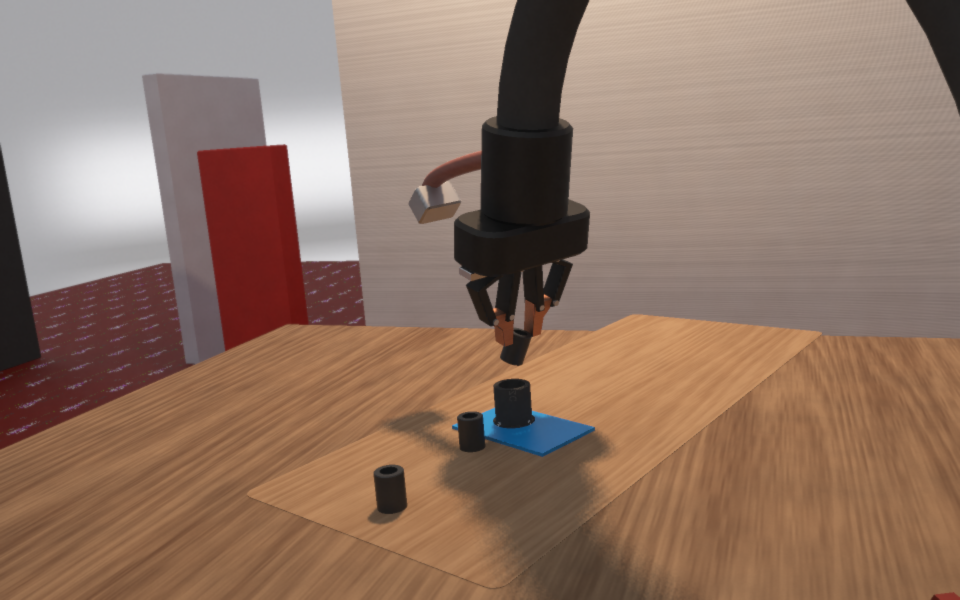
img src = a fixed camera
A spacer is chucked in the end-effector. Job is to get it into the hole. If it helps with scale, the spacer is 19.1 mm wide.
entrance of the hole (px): (511,384)
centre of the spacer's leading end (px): (511,360)
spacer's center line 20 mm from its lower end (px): (518,337)
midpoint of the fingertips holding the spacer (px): (518,337)
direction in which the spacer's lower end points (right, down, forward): [-0.28, 0.91, 0.29]
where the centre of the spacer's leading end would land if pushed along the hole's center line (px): (512,377)

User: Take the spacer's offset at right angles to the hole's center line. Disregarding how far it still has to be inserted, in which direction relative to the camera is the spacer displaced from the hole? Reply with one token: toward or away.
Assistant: away

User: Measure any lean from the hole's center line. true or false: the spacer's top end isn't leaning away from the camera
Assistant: true

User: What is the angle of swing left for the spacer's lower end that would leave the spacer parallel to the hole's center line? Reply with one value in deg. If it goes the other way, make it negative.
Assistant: -20.8

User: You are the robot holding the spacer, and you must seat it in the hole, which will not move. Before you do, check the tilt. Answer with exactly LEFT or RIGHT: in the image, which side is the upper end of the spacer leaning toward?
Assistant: RIGHT
